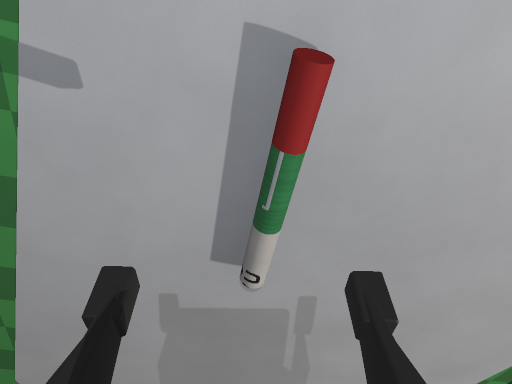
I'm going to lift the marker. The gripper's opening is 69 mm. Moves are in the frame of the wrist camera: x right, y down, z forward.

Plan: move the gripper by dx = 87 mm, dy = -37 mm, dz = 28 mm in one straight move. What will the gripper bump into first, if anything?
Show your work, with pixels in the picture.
Path of the gripper's tip: (243, 278) to (458, 171)
Height above the table: 73 mm to 28 mm
Nothing is in the way.
Answer: Nothing

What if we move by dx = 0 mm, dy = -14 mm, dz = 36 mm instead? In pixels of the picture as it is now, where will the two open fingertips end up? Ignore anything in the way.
(166, 224) and (325, 228)

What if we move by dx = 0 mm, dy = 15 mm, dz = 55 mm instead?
(176, 280) and (317, 282)

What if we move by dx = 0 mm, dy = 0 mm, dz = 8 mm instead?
(145, 271) and (341, 274)

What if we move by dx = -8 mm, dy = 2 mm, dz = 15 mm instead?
(129, 273) and (314, 276)

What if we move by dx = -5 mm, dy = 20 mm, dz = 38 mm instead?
(155, 302) and (312, 305)

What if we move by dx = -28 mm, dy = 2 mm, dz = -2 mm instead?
(50, 284) and (264, 288)

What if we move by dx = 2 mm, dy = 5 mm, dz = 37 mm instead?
(170, 267) and (328, 270)
